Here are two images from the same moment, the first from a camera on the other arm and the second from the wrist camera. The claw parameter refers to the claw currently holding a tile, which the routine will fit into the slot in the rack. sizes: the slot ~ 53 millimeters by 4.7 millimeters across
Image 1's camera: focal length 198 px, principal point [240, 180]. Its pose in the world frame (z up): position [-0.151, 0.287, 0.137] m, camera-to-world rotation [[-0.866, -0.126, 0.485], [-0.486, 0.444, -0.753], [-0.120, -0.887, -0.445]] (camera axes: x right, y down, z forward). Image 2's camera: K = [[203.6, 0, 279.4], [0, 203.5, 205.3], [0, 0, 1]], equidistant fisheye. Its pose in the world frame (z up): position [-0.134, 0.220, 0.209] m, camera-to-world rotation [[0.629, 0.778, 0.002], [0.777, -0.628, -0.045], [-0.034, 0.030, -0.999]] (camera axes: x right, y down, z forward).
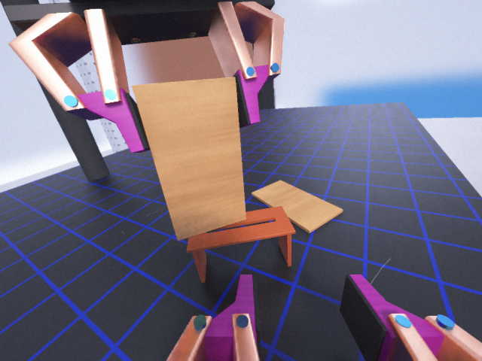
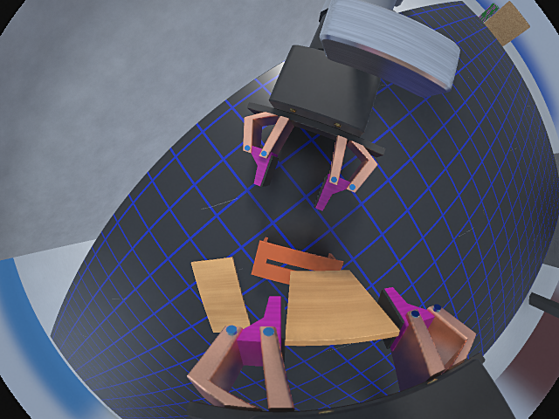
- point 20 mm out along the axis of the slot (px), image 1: [238, 203]
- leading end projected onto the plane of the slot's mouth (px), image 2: [319, 270]
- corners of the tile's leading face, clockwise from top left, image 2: [290, 270], [349, 269], [348, 273], [290, 274]

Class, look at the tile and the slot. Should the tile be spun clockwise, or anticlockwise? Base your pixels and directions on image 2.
clockwise

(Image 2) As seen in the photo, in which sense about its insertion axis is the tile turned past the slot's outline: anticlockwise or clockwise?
anticlockwise
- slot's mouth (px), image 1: [241, 225]
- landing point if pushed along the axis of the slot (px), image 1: [214, 232]
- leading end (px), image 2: [320, 272]

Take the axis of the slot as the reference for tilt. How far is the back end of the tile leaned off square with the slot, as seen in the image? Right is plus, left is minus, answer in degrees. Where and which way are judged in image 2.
-2°
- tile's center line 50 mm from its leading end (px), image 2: [329, 296]
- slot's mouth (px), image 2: [295, 268]
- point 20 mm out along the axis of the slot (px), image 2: [296, 277]
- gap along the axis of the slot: 4.1 mm

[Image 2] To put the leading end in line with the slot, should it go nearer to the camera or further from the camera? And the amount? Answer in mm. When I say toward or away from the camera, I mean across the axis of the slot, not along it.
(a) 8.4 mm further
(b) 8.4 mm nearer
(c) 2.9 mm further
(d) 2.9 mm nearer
b
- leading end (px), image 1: [213, 228]
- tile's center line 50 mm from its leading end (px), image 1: [202, 166]
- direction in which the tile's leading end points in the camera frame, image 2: [0.07, 0.00, 1.00]

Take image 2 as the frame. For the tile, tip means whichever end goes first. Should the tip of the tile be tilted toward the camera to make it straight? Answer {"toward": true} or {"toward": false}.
{"toward": true}

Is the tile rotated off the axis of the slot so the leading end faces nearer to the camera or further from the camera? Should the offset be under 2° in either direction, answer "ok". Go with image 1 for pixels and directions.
ok
